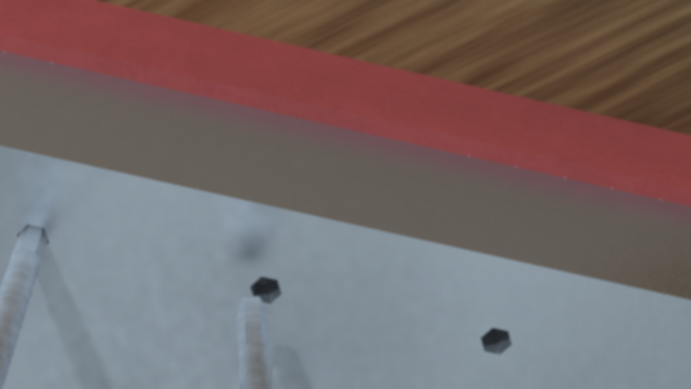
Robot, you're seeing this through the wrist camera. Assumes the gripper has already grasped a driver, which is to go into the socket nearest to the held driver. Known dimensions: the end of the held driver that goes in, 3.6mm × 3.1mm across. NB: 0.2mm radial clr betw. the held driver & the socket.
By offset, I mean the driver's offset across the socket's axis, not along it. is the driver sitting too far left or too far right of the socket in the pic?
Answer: too far left
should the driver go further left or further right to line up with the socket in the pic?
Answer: further right
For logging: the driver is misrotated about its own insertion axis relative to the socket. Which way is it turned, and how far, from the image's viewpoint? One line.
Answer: counterclockwise 16 degrees
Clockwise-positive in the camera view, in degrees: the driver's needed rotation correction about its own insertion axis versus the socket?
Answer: 16°
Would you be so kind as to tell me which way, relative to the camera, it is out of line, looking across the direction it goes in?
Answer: Toward the camera
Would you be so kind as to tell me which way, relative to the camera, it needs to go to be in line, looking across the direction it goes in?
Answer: Away from the camera
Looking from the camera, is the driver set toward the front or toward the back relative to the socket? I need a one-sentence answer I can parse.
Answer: It is set toward the front.
